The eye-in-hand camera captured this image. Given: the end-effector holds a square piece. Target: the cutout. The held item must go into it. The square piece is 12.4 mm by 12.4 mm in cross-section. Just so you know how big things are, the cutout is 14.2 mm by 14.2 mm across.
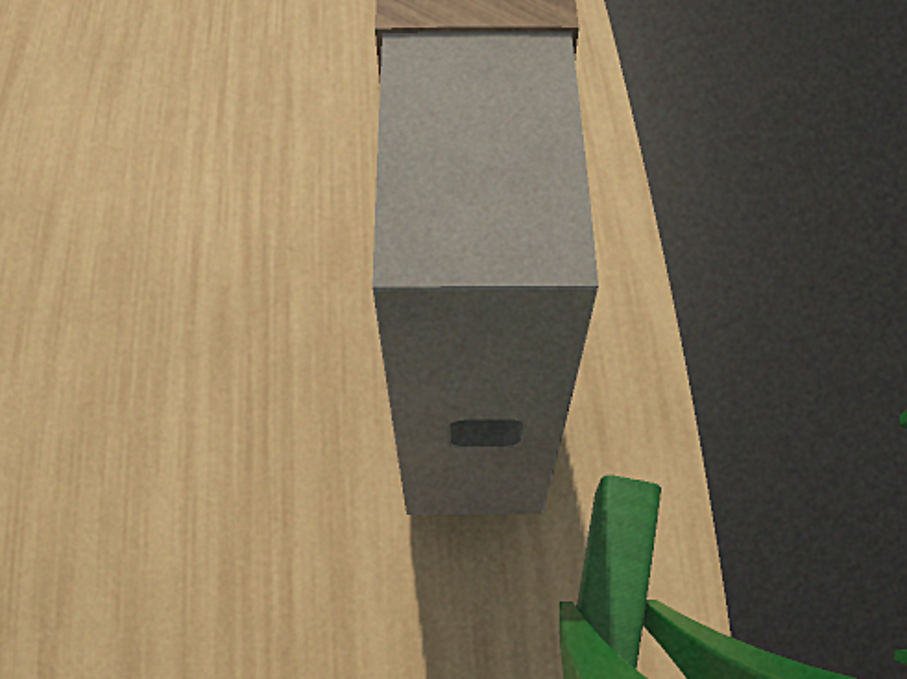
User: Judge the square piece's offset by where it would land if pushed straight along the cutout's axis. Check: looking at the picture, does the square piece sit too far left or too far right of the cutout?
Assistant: Too far right
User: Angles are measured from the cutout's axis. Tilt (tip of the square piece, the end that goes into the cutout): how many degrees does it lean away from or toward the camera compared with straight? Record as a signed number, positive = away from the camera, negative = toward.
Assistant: 4°
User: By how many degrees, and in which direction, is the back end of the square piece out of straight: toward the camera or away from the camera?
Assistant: 4°, toward the camera
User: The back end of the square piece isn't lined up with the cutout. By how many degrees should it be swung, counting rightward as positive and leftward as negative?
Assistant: +12°
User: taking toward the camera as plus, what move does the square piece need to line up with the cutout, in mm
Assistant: +10.7 mm
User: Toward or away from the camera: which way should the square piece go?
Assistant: Toward the camera
